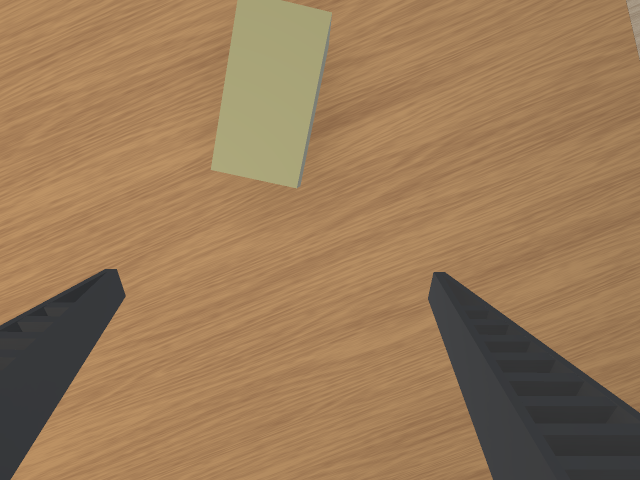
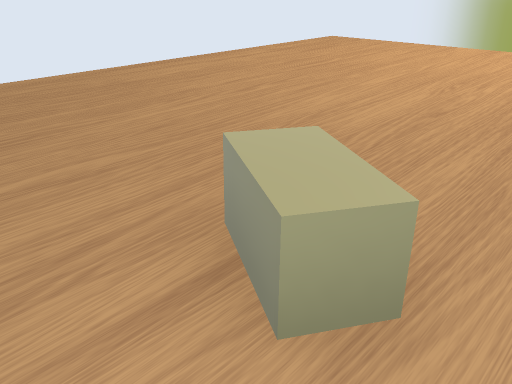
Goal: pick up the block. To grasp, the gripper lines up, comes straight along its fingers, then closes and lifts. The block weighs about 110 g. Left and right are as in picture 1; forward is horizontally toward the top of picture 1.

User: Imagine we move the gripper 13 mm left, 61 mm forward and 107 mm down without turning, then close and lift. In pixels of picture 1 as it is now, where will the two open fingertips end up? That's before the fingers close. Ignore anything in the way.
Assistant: [193, 113] and [348, 115]

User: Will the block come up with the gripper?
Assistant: Yes

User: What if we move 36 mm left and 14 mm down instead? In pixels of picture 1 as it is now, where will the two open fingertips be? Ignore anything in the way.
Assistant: [27, 270] and [300, 272]

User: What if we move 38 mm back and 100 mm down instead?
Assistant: [223, 295] and [370, 296]
